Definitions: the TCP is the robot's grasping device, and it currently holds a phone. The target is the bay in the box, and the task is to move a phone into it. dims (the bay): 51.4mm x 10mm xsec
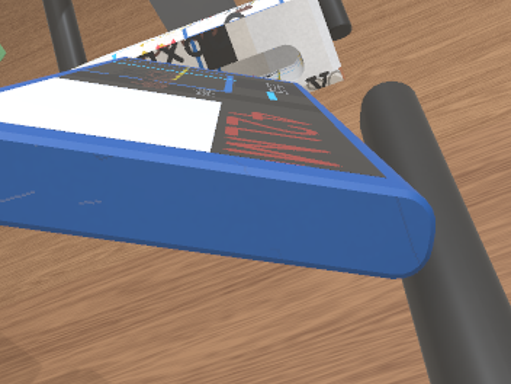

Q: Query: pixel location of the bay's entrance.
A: [209, 91]
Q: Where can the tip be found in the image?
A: [209, 84]
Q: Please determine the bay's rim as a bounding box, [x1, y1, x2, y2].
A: [115, 46, 304, 136]
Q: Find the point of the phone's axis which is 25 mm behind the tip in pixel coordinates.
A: [204, 93]
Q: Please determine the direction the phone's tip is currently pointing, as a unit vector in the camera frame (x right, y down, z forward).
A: [-0.05, -0.05, 1.00]
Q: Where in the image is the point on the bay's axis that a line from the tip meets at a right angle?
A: [208, 94]
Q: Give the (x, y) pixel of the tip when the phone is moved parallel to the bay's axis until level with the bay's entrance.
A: [210, 82]
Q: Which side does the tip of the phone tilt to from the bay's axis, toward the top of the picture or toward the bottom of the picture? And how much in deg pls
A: 3° down
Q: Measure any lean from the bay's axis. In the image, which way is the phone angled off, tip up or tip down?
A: Tip down
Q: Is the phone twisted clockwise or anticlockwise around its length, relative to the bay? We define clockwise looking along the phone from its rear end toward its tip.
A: Clockwise
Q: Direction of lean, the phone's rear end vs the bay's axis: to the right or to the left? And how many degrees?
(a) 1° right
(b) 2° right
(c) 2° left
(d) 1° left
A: b
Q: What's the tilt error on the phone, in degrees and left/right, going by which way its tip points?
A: 2° left
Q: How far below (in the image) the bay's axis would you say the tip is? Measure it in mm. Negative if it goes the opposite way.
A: -2.4
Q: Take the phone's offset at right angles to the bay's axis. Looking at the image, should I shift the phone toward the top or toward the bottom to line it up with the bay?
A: Shift it toward the bottom of the image.
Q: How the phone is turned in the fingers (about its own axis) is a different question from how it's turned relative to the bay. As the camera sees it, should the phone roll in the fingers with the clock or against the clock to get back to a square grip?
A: against the clock
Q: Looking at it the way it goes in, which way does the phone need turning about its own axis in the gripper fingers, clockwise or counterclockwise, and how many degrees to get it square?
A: 8° counterclockwise
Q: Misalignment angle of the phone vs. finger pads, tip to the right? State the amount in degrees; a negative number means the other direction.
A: -1
